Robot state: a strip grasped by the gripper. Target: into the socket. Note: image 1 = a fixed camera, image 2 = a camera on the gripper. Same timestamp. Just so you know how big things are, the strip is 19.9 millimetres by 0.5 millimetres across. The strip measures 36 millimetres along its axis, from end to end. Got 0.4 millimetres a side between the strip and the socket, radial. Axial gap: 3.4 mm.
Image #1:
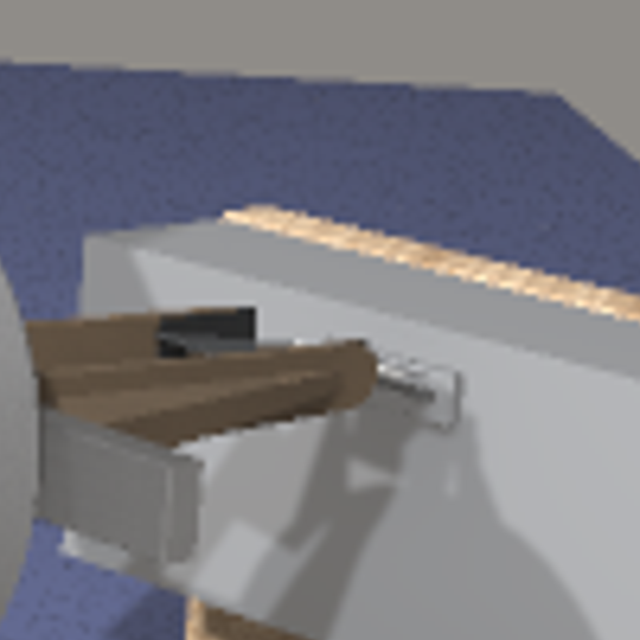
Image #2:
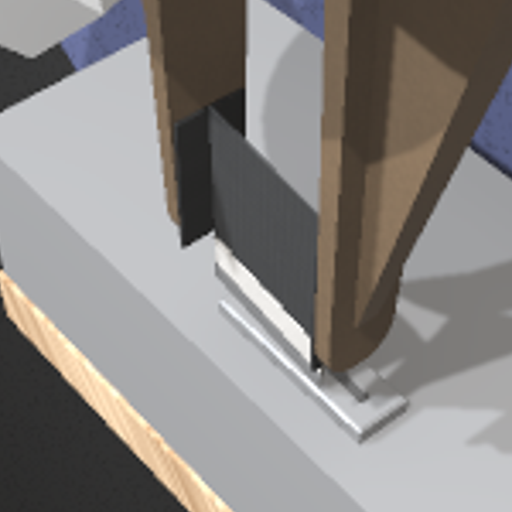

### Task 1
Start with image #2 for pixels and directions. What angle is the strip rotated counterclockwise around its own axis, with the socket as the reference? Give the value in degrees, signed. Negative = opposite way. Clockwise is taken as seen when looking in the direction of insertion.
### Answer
0
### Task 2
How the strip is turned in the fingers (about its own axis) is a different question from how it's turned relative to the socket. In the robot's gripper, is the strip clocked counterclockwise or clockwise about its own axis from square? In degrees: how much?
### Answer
0 degrees
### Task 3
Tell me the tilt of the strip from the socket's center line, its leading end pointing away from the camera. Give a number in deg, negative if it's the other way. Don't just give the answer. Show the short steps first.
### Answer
Leading end at (267, 330)
30 mm back along its center line: (272, 201)
If it were straight, that would be at (265, 151)
The difference has a component of 44.7 px closer to the camera
At about 6.57 px/mm, that's 44.7 / 6.57 = 6.8 mm
Its tail end leans asin(6.8 / 30) = 13° that way, so its leading end points farther from the camera
So: 13
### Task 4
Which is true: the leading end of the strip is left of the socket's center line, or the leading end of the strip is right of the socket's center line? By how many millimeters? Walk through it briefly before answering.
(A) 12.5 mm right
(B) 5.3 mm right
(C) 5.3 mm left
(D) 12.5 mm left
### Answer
Leading end at (267, 330), socket at (310, 347)
Gap along the axis ≈ 3.4 mm
Pushed straight in, it lands at (268, 347)
Its miss has a component of 42.6 px left
Scale that way ≈ 7.99 px/mm
Offset = 42.6 / 7.99 = 5.3 mm
So: C
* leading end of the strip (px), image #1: (385, 362)
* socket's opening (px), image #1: (381, 382)
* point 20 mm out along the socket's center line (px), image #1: (290, 397)
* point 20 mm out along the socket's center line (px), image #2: (313, 237)
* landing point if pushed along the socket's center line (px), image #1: (401, 360)
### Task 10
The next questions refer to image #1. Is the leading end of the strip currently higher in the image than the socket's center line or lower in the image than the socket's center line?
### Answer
higher
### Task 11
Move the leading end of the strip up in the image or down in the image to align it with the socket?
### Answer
down
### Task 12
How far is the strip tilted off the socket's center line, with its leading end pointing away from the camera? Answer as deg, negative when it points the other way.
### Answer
-8
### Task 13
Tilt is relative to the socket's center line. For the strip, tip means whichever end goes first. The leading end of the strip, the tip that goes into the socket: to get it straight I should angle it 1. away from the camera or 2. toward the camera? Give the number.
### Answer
1
